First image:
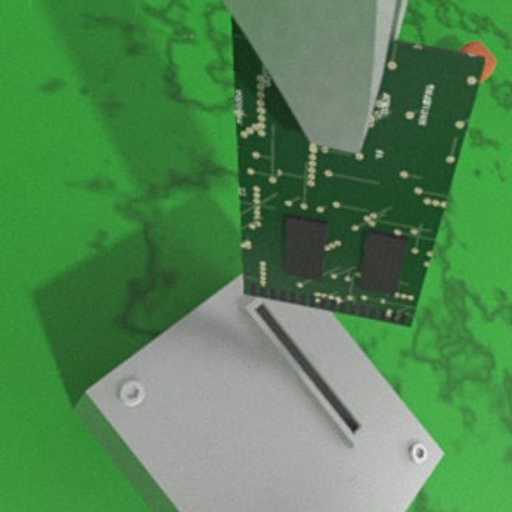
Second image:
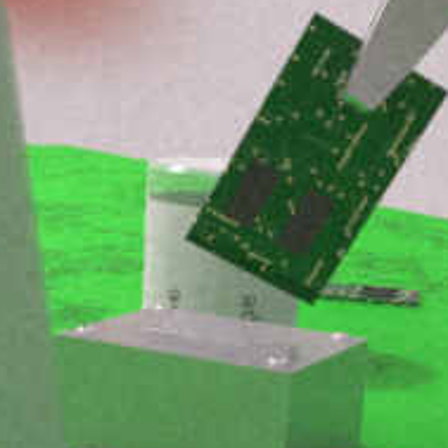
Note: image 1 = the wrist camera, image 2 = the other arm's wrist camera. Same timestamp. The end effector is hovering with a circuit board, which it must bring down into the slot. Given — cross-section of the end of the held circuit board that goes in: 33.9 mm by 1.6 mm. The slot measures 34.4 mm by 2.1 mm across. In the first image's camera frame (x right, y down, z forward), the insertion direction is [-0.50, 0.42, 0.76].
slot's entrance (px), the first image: [308, 367]
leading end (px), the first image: [327, 308]
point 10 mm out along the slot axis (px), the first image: [327, 358]
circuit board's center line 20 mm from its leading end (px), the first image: [335, 239]
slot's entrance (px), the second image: [220, 336]
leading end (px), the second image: [249, 272]
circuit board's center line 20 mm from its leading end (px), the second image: [292, 202]
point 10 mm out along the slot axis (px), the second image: [222, 295]
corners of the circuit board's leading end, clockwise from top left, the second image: [184, 237], [311, 304], [312, 306], [184, 239]
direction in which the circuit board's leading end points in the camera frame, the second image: [-0.51, 0.76, 0.40]
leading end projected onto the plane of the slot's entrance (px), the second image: [244, 343]
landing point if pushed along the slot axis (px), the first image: [295, 328]

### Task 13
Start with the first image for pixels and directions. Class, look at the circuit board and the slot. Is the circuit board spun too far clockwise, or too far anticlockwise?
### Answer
anticlockwise

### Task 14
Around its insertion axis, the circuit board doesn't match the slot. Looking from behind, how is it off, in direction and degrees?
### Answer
Counter-clockwise by 29°

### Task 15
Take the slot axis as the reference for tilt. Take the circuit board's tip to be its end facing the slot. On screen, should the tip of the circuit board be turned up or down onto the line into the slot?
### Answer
up

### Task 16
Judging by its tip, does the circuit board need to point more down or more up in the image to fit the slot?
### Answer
up

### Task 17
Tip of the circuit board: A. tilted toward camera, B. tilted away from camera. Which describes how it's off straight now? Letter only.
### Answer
B

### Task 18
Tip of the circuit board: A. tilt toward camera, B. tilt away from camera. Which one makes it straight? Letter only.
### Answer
A
